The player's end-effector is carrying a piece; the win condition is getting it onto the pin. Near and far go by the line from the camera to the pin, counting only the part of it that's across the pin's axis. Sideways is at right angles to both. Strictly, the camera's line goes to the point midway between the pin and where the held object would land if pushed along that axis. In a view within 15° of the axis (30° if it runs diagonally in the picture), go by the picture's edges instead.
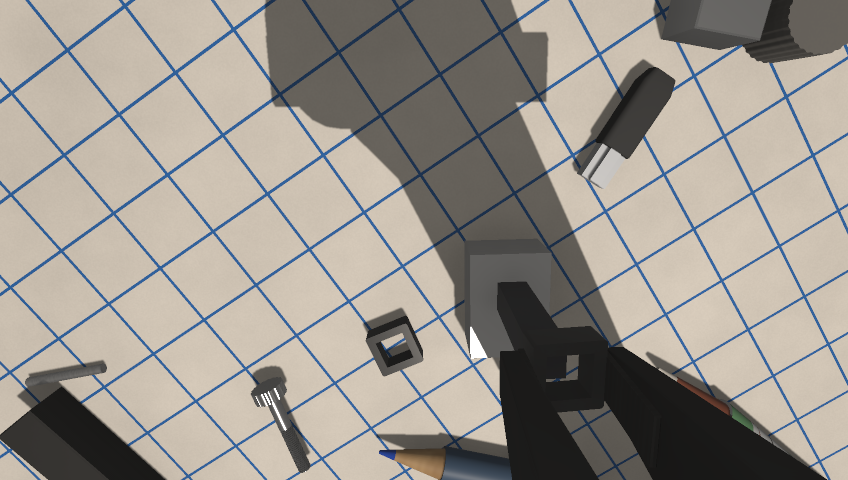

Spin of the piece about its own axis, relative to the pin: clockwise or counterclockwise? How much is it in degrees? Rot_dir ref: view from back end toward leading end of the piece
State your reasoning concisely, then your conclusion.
Across its leading end, its midline runs from (522, 363) to (590, 358)
Matched to the pin, that would run from (522, 363) to (590, 358)
So it's rolled about 0°
Answer: 0°
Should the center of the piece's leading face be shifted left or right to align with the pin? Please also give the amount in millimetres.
Left, 2.4 mm
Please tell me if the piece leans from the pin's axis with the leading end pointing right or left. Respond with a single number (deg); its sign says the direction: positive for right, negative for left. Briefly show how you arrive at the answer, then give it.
Leading end at (556, 360)
10 mm back along its center line: (570, 378)
If it were straight, that would be at (567, 379)
The difference has a component of 2.9 px right
At about 3.91 px/mm, that's 2.9 / 3.91 = 0.7 mm
Its back end leans asin(0.7 / 10) = 4° that way, so its leading end points left
Answer: -4
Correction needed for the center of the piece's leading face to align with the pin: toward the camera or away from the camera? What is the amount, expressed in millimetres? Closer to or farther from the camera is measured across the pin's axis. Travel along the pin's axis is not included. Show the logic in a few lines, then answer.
Leading end at (556, 360), pin at (547, 361)
Gap along the axis ≈ 6.1 mm
Pushed straight on, it lands at (550, 350)
Its miss has a component of 7.4 px toward the camera
Scale that way ≈ 3.13 px/mm
Offset = 7.4 / 3.13 = 2.4 mm
Answer: Away, 2.4 mm
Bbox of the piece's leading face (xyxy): [521, 325, 592, 395]
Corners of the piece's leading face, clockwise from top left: (522, 330), (592, 325), (588, 389), (521, 395)
